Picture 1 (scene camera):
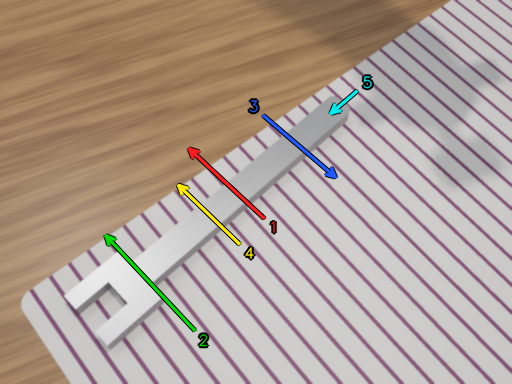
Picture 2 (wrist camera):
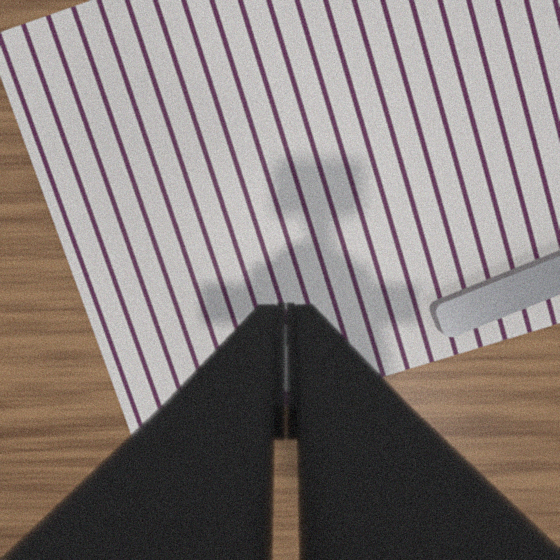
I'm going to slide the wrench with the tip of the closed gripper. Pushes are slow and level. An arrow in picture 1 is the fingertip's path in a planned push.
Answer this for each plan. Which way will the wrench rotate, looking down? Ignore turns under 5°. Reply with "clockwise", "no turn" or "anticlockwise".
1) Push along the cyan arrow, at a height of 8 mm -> no turn
